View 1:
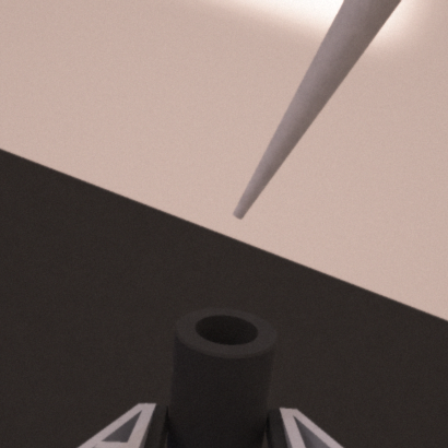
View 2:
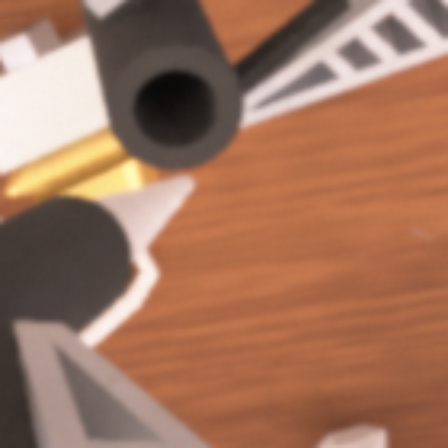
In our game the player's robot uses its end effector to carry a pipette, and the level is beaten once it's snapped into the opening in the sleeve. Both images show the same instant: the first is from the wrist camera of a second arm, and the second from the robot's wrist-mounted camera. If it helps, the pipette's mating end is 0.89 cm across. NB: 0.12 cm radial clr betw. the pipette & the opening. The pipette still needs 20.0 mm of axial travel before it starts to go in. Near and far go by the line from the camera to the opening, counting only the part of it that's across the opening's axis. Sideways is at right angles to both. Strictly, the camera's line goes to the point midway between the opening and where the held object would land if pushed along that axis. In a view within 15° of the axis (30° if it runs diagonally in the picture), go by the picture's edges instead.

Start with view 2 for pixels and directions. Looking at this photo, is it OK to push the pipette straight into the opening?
Not yet. Swing the pipette's tail end 13° right and 22° farther from the camera, pivoting on its tip. Move the pipette 1.6 mm right and 1.0 mm closer to the camera. Then guide it straight in.
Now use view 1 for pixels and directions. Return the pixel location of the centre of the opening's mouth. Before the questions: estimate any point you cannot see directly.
(226, 329)
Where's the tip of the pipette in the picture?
(237, 216)
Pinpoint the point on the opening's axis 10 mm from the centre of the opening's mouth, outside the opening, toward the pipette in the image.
(232, 276)
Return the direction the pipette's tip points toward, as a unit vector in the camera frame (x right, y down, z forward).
[-0.51, 0.82, 0.27]
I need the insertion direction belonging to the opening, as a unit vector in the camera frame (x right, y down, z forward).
[-0.09, 0.94, 0.34]
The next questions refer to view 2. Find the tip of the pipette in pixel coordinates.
(187, 182)
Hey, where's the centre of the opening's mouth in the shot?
(175, 108)
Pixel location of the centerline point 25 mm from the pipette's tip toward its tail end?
(138, 214)
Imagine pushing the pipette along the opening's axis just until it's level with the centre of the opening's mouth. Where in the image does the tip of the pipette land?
(166, 119)
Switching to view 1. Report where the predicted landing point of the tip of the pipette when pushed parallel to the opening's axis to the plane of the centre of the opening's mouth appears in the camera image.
(225, 324)
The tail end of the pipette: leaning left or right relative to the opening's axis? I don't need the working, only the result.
Right
